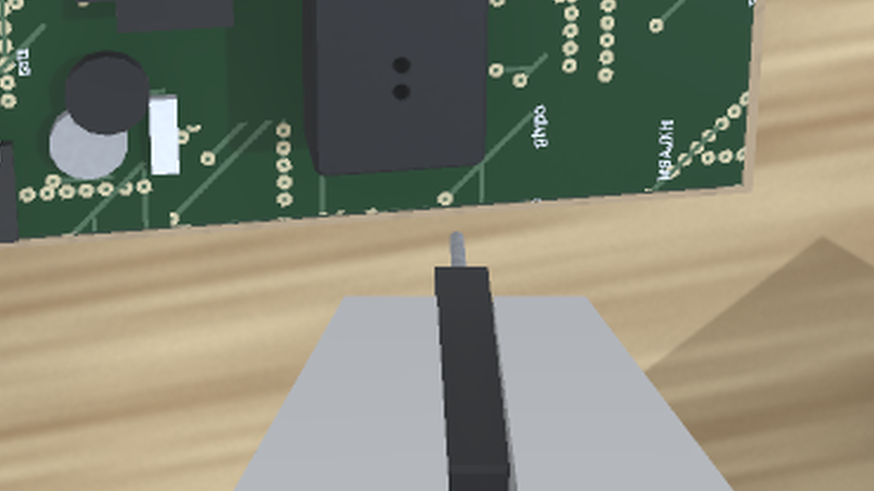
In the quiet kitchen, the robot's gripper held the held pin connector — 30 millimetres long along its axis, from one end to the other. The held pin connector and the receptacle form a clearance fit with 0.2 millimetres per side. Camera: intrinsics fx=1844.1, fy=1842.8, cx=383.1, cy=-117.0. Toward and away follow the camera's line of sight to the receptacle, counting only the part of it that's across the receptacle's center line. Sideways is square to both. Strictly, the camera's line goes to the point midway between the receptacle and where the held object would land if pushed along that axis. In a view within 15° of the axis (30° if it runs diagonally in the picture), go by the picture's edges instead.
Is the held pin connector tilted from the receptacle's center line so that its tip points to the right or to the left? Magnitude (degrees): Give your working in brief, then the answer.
Tip at (456, 254)
20 mm back along its center line: (469, 416)
If it were straight, that would be at (521, 415)
The difference has a component of 48.3 px to the left
At about 16.65 px/mm, that's 48.3 / 16.65 = 2.9 mm
Its back end leans asin(2.9 / 20) = 8° that way, so its tip points to the right
=> 8 degrees right
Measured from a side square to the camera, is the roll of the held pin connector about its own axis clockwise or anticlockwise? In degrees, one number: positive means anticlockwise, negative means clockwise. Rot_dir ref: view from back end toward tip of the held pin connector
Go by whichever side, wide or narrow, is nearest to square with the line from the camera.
-5
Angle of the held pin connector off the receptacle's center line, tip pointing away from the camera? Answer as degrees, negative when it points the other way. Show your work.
Tip at (456, 254)
20 mm back along its center line: (469, 416)
If it were straight, that would be at (521, 415)
The difference has a component of 16.7 px nearer to the camera
At about 14.07 px/mm, that's 16.7 / 14.07 = 1.2 mm
Its back end leans asin(1.2 / 20) = 3° that way, so its tip points further from the camera
=> 3
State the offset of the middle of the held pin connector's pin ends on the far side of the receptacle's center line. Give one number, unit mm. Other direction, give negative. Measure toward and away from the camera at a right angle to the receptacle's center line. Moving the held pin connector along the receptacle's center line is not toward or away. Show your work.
Tip at (456, 254), receptacle at (401, 79)
Gap along the axis ≈ 33.8 mm
Pushed straight in, it lands at (381, 67)
Its miss has a component of 18.7 px nearer to the camera
Scale that way ≈ 10.36 px/mm
Offset = 18.7 / 10.36 = 1.8 mm
=> -1.8
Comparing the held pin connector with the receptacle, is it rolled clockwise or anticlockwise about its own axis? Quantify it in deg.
0 degrees
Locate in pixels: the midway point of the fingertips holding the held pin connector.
(463, 342)
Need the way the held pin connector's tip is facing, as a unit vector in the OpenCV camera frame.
[0.00, -0.29, 0.96]
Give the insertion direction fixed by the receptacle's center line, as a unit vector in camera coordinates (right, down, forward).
[-0.16, -0.30, 0.94]
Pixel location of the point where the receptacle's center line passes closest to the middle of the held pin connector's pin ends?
(480, 268)
